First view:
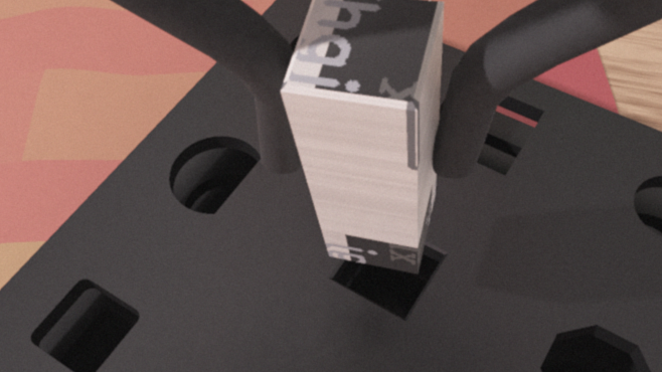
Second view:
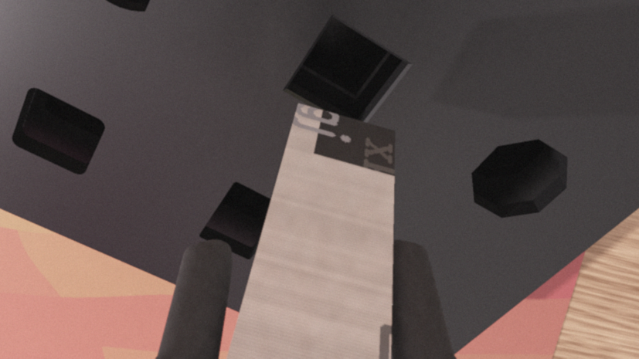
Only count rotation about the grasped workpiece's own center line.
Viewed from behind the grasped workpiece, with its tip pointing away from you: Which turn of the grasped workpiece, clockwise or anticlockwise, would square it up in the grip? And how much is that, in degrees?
13.7 degrees anticlockwise

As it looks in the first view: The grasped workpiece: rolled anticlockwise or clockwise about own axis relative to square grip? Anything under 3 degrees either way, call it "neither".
Clockwise

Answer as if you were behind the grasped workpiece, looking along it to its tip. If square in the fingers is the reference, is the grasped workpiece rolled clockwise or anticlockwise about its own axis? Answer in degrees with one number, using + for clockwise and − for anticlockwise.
13.7

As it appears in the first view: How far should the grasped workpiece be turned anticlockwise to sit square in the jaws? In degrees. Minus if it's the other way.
13.7
